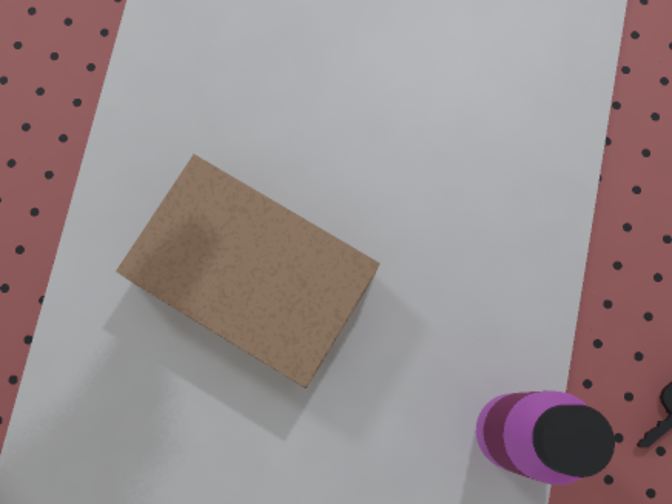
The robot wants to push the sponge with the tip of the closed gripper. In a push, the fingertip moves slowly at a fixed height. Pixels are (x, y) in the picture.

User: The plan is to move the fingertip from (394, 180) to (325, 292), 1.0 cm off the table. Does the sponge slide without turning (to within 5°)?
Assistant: No.
